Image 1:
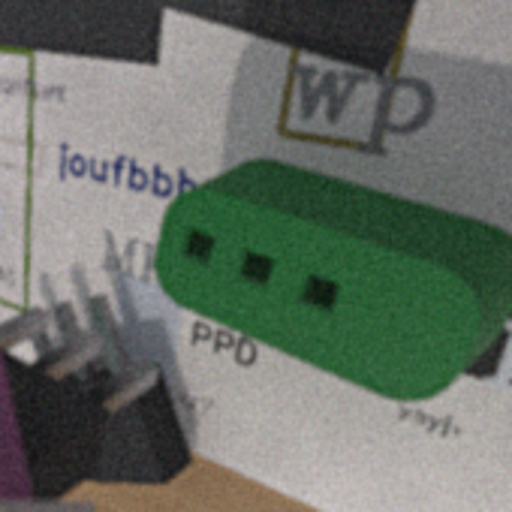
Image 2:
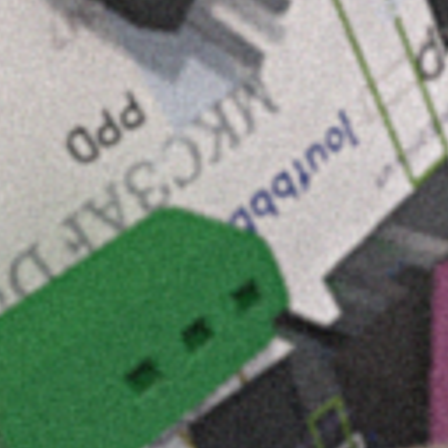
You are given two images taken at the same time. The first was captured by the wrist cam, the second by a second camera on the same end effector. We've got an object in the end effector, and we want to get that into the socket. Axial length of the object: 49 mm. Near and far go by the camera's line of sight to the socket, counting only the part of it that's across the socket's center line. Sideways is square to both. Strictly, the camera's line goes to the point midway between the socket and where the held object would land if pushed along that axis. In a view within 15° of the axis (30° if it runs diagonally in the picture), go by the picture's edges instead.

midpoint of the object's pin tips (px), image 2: (334, 278)
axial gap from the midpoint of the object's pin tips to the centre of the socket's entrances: 27.6 mm
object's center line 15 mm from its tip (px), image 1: (40, 373)
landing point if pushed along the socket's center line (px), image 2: (234, 242)
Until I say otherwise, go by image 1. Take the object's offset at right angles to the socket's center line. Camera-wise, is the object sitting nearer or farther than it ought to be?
farther
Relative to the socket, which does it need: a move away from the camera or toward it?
toward
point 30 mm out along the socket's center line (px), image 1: (162, 325)
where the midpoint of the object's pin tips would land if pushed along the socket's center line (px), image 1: (176, 292)
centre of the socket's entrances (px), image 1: (255, 268)
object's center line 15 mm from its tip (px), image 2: (398, 302)
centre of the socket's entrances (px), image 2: (199, 336)
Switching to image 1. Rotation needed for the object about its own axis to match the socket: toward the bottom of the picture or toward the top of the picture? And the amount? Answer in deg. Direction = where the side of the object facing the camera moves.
0.0 deg
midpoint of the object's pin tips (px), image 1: (92, 342)
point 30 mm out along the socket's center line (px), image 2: (305, 388)
